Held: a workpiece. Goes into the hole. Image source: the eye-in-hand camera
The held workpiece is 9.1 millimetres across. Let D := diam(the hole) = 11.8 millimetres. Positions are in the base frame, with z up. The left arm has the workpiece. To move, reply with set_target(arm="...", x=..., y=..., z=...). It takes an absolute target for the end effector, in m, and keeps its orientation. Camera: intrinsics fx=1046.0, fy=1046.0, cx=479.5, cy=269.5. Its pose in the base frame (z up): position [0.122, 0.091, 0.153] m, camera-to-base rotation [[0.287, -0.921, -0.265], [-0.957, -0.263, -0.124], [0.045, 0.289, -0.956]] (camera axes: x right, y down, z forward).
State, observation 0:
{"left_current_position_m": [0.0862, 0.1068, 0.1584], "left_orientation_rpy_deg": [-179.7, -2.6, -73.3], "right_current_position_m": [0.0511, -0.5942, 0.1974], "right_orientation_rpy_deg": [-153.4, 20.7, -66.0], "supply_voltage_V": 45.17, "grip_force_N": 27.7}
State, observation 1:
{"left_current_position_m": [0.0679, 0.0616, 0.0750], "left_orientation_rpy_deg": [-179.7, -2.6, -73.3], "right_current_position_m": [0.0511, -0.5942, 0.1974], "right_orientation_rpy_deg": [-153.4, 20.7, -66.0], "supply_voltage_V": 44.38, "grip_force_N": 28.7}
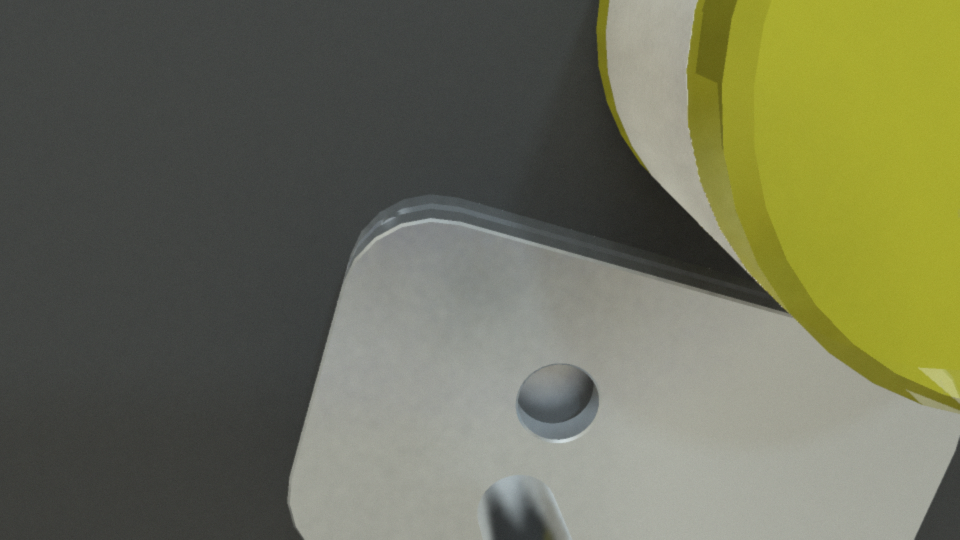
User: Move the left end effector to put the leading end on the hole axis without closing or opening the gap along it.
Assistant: set_target(arm="left", x=0.0694, y=0.0531, z=0.0750)

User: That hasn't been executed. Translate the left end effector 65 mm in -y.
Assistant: set_target(arm="left", x=0.0679, y=-0.0034, z=0.0750)

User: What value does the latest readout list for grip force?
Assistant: 28.7 N
